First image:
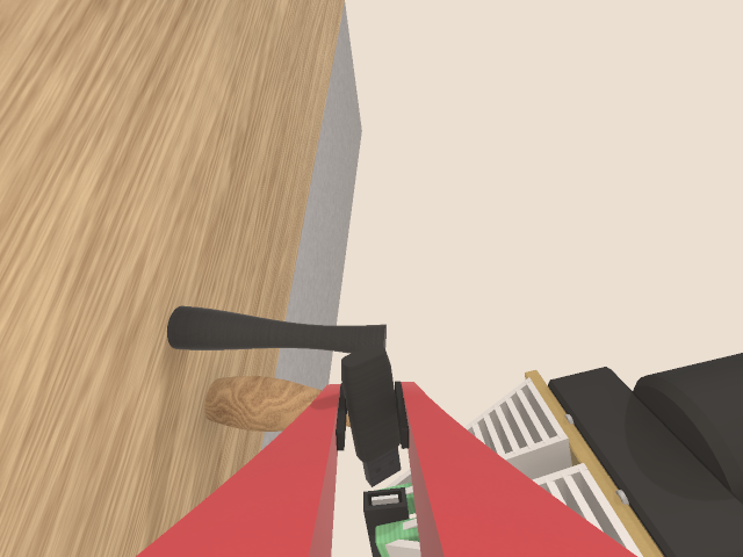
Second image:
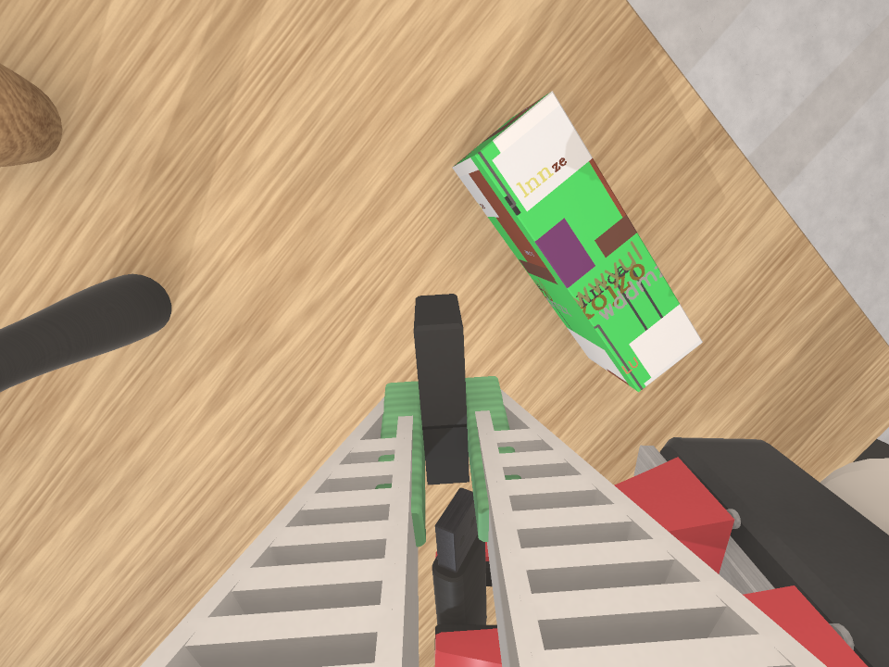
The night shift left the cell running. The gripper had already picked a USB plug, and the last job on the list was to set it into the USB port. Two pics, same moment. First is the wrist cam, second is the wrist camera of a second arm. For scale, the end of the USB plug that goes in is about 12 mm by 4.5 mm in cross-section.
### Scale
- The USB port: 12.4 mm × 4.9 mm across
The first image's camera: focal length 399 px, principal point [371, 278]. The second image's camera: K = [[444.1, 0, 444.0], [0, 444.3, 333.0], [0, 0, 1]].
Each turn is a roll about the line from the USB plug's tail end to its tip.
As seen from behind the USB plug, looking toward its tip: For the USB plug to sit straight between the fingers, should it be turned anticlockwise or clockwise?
Clockwise
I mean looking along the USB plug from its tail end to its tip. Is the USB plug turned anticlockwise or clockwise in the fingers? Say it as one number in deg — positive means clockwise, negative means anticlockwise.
-29
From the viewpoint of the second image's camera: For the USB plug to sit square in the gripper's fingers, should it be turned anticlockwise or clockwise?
Anticlockwise
